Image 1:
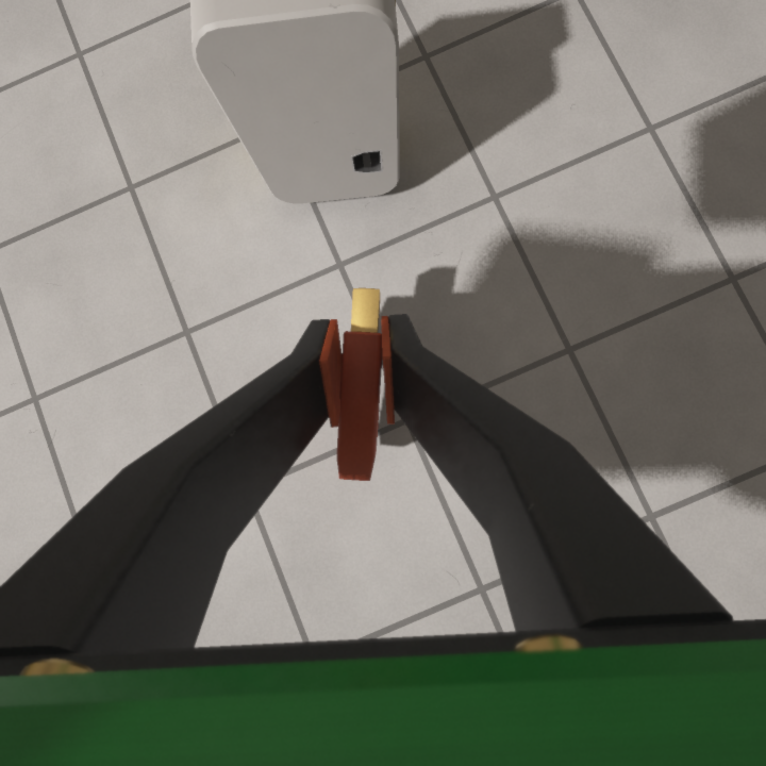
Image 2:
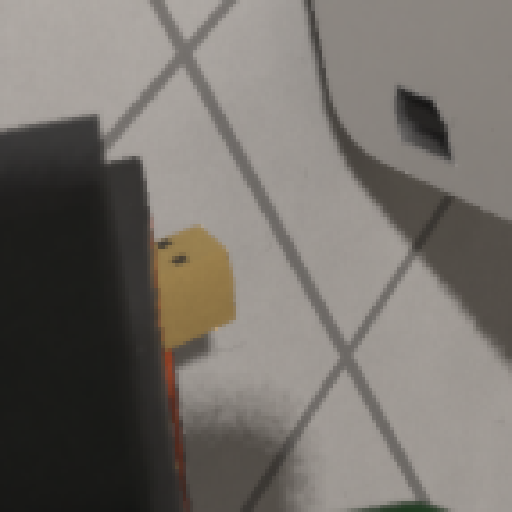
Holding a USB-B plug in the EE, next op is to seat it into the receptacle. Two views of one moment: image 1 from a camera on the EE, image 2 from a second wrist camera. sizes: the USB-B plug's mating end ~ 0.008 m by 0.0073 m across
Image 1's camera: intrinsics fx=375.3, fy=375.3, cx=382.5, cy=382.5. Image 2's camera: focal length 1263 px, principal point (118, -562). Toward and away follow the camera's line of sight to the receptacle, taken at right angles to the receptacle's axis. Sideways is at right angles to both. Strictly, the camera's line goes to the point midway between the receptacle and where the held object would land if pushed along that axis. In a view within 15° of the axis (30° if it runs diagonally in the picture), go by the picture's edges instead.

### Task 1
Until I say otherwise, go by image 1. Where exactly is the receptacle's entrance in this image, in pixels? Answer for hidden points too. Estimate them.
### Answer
(367, 162)
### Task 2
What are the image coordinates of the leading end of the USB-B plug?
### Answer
(367, 290)
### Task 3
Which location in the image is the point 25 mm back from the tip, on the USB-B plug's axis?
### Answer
(361, 379)
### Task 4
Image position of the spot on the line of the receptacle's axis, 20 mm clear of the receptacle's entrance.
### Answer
(372, 228)
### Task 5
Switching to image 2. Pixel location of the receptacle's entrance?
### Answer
(421, 122)
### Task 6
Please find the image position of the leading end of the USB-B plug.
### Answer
(215, 267)
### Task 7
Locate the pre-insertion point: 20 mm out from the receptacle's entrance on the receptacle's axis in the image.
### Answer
(320, 200)
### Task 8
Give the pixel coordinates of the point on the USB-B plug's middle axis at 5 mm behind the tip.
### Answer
(178, 283)
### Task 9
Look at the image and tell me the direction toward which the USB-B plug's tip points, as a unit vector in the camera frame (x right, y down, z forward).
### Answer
[0.87, -0.02, 0.50]
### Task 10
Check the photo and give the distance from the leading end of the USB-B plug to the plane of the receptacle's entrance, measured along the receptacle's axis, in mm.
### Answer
39
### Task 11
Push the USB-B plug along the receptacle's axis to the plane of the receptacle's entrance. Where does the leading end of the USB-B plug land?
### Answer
(425, 105)
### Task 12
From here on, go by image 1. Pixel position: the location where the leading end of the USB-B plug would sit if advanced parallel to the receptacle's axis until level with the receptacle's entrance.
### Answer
(356, 160)
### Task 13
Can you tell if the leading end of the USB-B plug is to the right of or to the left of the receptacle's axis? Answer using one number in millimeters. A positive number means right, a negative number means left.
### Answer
-3
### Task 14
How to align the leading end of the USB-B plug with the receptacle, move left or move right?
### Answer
Right
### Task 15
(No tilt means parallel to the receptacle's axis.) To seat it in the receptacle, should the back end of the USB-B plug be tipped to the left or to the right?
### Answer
right
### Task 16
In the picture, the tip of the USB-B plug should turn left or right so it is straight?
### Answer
left
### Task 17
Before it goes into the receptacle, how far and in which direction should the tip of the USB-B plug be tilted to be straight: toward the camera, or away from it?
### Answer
8° away from the camera
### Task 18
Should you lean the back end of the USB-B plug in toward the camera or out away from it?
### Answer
toward
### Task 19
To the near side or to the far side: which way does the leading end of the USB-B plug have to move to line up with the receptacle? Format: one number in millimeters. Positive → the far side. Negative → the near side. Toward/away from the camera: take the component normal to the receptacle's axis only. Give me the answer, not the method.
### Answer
1
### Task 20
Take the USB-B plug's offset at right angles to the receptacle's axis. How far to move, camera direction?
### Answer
1 mm away from the camera.
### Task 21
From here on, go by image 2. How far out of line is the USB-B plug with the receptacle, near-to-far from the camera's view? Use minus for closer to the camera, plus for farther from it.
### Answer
-3 mm
